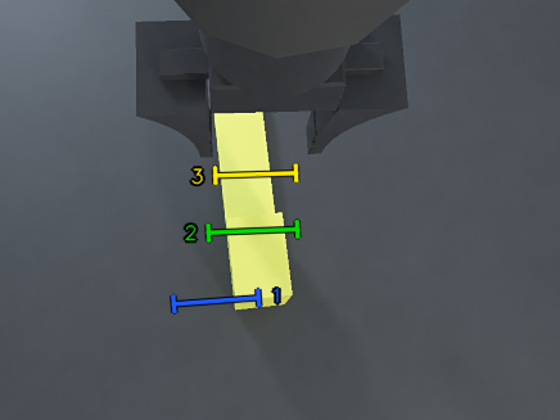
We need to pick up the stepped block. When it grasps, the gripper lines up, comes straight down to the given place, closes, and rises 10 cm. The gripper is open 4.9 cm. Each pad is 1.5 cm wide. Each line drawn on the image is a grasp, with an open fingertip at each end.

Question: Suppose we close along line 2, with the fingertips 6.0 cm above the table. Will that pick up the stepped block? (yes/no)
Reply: yes
